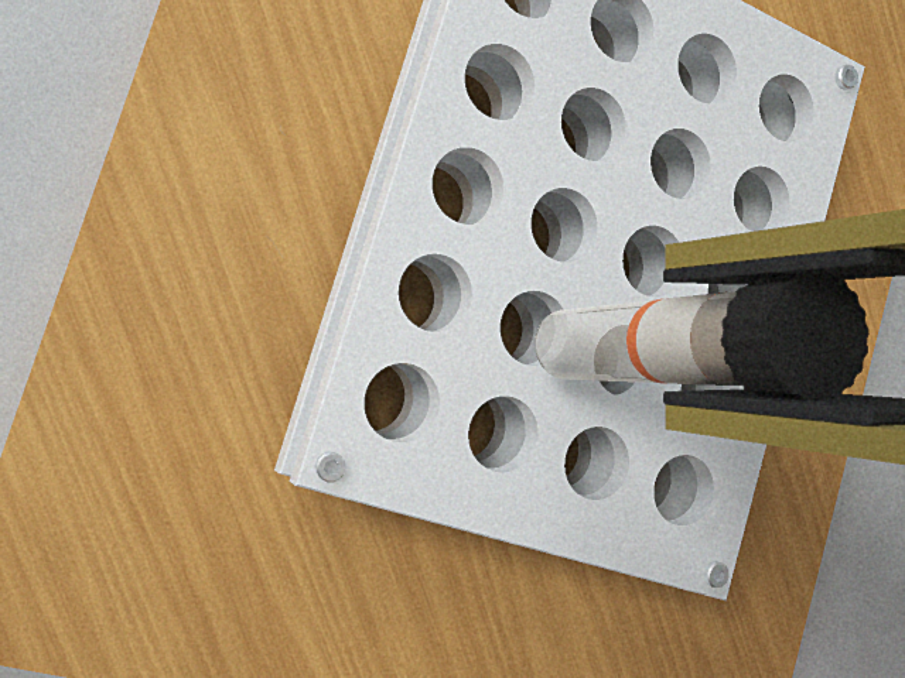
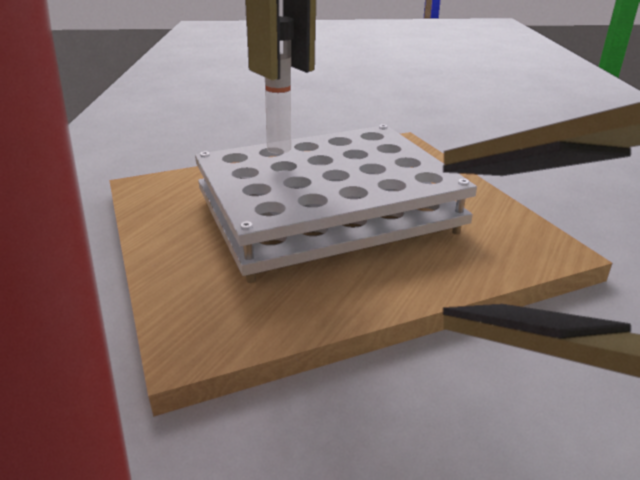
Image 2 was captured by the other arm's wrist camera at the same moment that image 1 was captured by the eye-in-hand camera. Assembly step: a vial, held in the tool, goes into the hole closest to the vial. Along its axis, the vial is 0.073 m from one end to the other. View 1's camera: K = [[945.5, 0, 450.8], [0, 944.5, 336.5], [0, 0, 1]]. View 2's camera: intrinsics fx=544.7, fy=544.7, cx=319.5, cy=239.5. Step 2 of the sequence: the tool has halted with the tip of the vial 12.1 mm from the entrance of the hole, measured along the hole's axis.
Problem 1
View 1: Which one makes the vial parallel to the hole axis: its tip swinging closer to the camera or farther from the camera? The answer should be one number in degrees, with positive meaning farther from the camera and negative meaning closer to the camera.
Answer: +1
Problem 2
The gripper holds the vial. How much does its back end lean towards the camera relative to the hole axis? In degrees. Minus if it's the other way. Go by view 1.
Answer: -1
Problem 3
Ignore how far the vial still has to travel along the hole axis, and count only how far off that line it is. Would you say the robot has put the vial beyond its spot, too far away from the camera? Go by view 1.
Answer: Yes
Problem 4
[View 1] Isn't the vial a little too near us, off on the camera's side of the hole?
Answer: No
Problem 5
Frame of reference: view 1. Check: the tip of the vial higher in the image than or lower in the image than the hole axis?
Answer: Lower
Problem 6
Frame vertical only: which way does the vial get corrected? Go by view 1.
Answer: Toward the top
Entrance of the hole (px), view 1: (534, 328)
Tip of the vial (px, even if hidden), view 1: (563, 344)
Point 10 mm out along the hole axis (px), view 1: (555, 327)
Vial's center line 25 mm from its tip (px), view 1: (628, 342)
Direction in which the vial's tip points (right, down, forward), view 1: [-0.37, 0.02, 0.93]
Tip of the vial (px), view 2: (279, 149)
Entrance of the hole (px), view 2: (283, 166)
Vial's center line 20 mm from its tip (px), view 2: (278, 117)
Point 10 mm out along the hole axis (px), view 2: (283, 151)
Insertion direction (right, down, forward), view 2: [0.01, 0.85, 0.53]
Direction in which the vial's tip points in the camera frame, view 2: [-0.02, 0.85, 0.52]
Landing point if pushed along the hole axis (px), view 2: (279, 168)
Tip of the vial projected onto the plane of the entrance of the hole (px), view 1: (538, 344)
